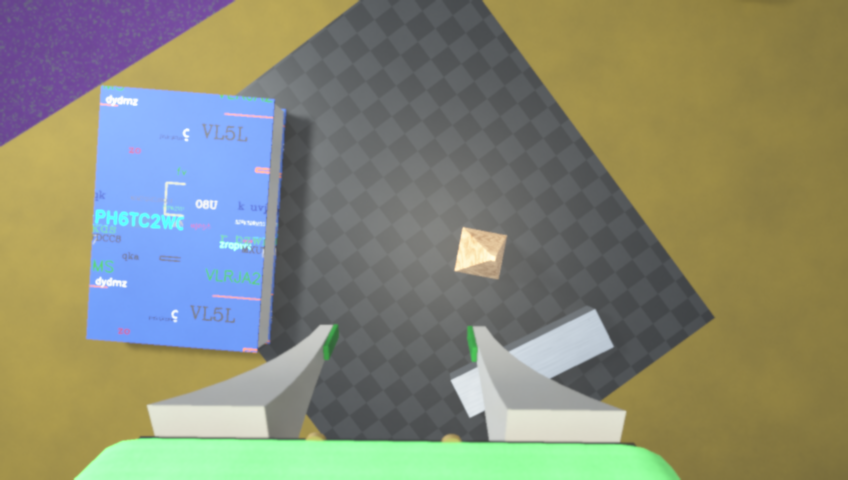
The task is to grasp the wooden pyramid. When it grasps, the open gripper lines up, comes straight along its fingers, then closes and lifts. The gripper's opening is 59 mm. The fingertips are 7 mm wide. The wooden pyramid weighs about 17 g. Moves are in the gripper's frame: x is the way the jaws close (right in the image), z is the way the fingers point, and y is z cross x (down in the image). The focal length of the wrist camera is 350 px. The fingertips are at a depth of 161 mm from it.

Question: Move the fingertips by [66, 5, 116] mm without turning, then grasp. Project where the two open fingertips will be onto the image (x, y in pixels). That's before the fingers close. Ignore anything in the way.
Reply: [459, 258] and [535, 259]

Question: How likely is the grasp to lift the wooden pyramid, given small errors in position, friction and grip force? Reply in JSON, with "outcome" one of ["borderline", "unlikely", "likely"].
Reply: {"outcome": "likely"}
